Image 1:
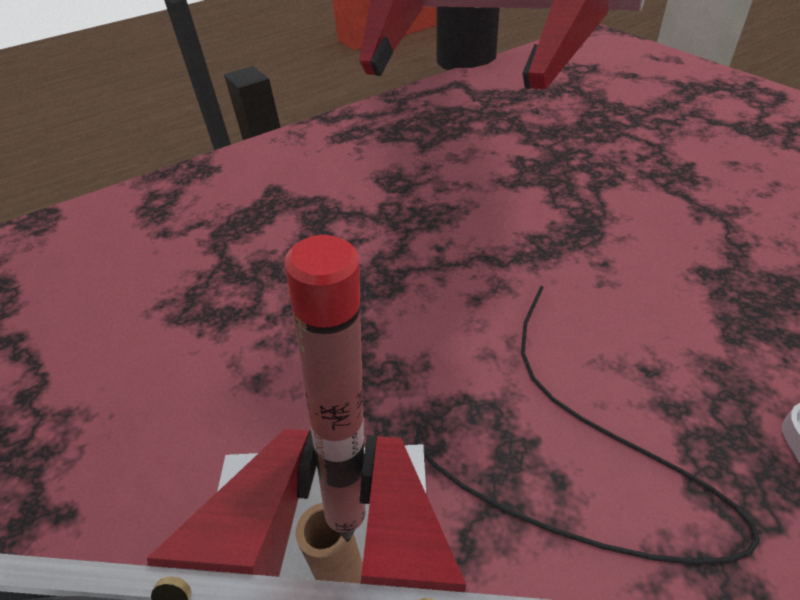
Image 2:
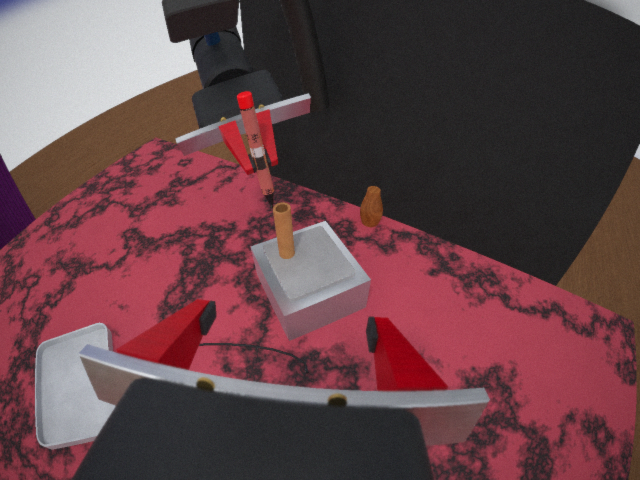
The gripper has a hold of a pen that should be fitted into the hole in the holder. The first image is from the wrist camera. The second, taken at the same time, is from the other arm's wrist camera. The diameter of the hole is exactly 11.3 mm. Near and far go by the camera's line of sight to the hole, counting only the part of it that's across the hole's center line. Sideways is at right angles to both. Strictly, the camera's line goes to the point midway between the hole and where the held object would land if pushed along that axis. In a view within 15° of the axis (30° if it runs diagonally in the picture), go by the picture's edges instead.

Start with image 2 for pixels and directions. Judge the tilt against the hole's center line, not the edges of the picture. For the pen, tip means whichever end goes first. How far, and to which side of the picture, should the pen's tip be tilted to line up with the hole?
6° to the left
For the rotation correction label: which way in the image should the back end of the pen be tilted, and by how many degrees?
Right, 6°
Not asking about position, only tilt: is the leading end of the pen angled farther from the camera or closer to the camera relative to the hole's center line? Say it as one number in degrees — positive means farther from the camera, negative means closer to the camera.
0
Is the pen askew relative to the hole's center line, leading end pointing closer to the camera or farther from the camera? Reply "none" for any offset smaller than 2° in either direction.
none
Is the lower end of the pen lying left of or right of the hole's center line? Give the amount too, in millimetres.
8 mm left
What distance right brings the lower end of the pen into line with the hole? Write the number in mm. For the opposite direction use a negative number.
8
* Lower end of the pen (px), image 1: x=347, y=540
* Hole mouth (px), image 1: x=323, y=528
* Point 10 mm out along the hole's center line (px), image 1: x=317, y=513
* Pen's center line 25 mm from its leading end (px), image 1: x=344, y=502
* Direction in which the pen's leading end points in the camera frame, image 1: [-0.03, 0.69, 0.72]
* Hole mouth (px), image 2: x=281, y=208
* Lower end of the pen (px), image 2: x=272, y=208
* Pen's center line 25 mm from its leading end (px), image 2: x=266, y=185
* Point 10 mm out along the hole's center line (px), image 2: x=280, y=199
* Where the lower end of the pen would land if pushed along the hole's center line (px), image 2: x=272, y=208
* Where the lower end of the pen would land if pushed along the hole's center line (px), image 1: x=347, y=540
